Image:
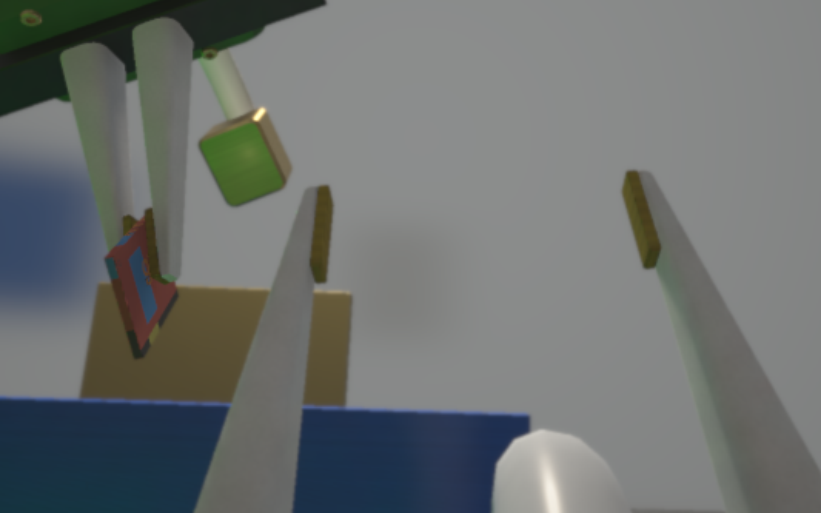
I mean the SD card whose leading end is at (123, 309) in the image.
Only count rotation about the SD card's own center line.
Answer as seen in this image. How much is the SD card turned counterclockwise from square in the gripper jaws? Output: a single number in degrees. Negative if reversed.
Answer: -8
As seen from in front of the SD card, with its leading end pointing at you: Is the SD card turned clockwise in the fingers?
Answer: Yes
